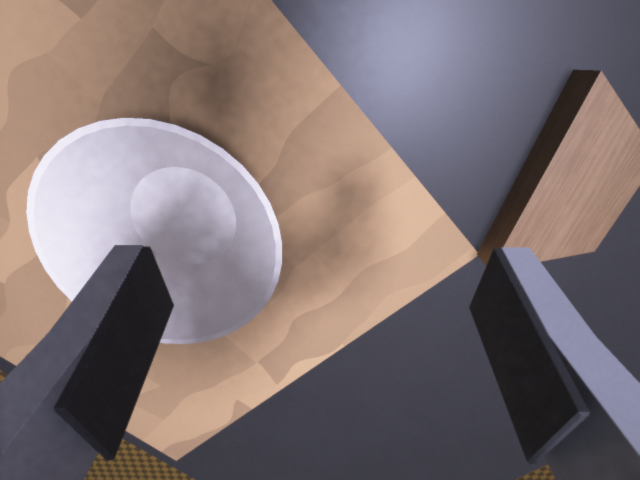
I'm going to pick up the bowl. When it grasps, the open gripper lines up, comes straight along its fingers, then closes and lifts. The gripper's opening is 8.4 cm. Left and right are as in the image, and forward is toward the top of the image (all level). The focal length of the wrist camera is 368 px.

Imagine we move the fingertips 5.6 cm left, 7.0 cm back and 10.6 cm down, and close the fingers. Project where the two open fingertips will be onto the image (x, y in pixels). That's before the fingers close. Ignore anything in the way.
(160, 283) and (298, 284)

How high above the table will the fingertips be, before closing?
3.2 cm

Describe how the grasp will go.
It swings in the fingers, since they grip too far from its center of mass.
